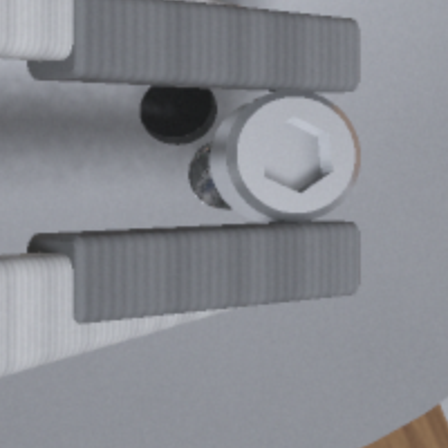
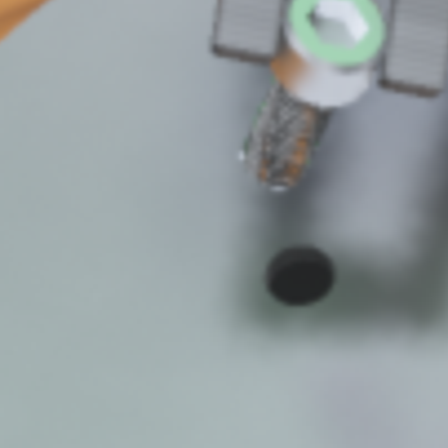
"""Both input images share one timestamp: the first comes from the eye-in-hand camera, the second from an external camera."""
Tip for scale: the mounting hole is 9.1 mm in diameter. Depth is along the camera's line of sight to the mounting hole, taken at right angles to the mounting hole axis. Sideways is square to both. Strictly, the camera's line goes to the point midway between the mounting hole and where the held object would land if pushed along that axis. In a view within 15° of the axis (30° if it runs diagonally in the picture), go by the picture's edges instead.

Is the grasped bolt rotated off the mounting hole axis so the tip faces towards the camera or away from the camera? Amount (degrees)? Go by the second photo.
away, 7°
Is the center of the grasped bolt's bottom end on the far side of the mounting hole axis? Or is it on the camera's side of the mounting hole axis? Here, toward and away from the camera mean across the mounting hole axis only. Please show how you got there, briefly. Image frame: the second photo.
The second photo: tip at (273, 160), mounting hole at (300, 275)
The first photo: tip at (224, 174), mounting hole at (178, 110)
Let g be the gap along the axis, d the offset away from the second photo's camera, and s the offset to the right in the second photo
s ≈ 0.0 mm
In the second photo it looks 14.0 mm out along the axis: 0.55 g + 0.83 d = 14.0
In the first photo it looks 0.7 mm across the axis (right is positive): -0.97 d + 0.25 s = 0.7
Solving: g = 26.5 mm, d = -0.7 mm
Answer: camera's side
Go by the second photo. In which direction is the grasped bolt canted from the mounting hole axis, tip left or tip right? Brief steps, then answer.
Tip at (273, 160)
30 mm back along its center line: (336, 24)
If it were straight, that would be at (237, 6)
The difference has a component of 92.9 px right
At about 8.88 px/mm, that's 92.9 / 8.88 = 10.5 mm
Its rear end leans asin(10.5 / 30) = 20° that way, so its tip points left
Answer: left
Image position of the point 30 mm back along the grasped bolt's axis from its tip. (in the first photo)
(296, 155)
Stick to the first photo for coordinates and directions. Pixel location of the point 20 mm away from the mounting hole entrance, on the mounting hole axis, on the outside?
(207, 158)
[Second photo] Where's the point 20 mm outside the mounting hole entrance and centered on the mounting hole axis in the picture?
(279, 185)
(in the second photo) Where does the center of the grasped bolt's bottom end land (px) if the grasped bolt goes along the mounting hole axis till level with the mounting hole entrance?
(301, 280)
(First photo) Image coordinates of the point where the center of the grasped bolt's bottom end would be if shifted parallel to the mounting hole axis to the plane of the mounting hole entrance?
(185, 108)
